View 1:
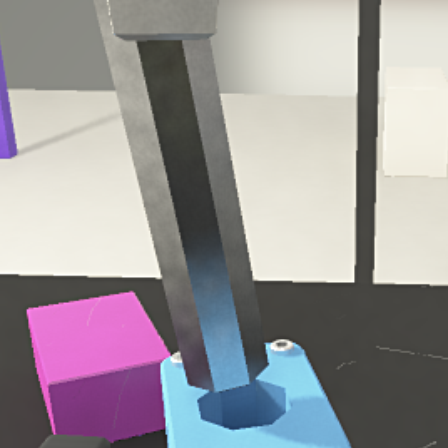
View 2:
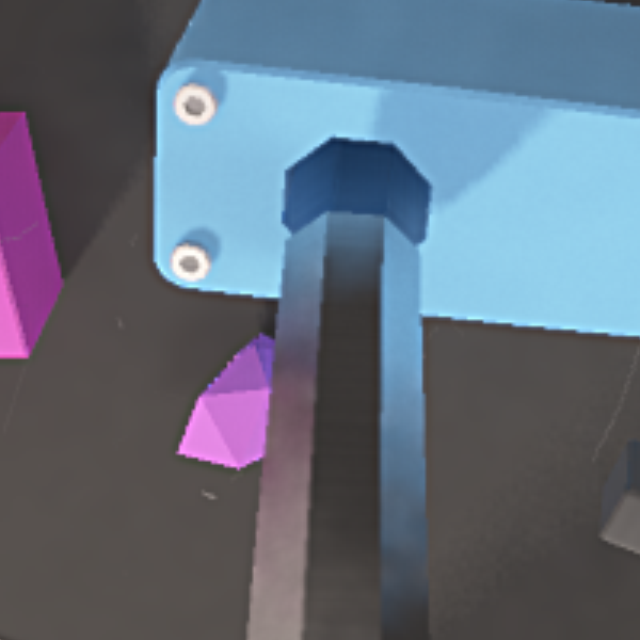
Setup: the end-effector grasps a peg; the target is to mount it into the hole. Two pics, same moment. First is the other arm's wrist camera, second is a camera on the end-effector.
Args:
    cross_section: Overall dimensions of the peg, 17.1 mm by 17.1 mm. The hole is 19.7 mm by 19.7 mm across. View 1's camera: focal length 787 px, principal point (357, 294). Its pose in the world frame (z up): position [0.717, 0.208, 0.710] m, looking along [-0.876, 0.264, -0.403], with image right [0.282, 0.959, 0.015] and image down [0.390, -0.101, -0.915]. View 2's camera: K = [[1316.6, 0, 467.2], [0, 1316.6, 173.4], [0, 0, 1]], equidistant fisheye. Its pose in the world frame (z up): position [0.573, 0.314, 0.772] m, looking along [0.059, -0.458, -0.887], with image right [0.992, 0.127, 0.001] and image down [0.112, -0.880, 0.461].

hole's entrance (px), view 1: (244, 403)
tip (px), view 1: (226, 368)
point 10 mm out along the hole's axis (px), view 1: (242, 362)
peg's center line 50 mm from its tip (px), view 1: (178, 141)
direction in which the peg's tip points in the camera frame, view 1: [0.09, 0.87, 0.49]
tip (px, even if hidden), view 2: (351, 263)
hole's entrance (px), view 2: (356, 205)
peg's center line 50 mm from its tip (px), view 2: (339, 576)
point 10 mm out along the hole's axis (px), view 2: (350, 243)
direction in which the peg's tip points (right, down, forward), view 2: [-0.04, -0.58, 0.81]
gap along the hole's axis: 9 mm
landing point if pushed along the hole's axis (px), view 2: (356, 228)
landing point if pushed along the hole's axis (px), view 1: (229, 405)
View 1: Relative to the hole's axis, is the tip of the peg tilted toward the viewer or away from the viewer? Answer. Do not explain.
away
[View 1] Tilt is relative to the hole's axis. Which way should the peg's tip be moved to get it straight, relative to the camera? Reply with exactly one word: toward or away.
toward
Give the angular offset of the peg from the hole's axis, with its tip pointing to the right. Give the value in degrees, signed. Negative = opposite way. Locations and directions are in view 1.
+7.1
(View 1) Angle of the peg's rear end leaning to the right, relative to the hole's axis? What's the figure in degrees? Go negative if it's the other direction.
-7.1
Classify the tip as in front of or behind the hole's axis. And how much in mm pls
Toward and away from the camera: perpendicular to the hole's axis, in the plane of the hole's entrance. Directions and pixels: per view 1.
in front, 1 mm
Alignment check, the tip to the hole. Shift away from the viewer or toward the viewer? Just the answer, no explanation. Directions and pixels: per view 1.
away
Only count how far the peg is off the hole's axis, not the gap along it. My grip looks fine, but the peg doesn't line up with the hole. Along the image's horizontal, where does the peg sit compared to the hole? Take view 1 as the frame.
To the left of it.
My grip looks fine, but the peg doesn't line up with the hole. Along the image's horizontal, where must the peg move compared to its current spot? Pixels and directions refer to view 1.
To the right of it.
